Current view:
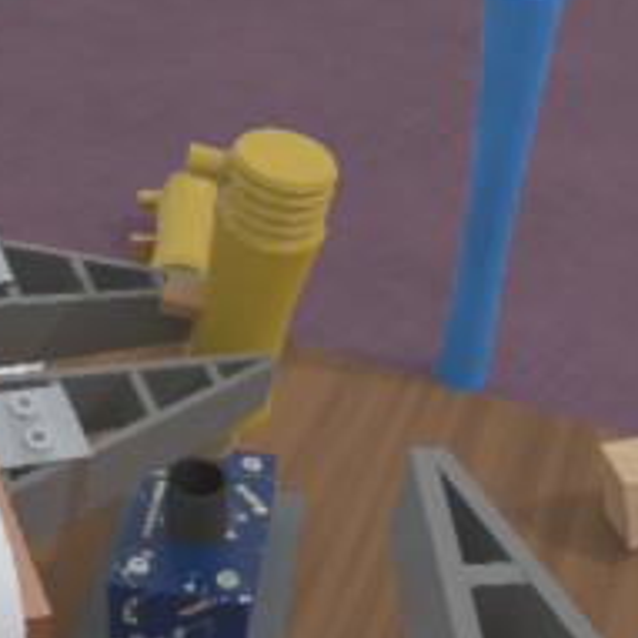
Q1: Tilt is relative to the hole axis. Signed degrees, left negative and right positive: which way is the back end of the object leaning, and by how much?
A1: +9°
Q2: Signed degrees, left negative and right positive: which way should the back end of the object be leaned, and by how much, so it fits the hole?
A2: -9°
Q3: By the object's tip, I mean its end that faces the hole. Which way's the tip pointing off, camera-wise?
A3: Away from the camera.
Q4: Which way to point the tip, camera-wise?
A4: Toward the camera.
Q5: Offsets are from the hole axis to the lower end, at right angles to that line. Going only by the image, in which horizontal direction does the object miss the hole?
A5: Rightward
